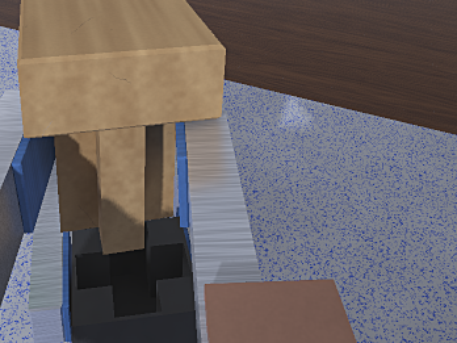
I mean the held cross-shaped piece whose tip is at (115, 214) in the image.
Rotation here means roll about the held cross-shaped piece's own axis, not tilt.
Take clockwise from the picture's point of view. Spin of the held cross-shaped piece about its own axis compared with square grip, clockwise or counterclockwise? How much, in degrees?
13 deg counterclockwise
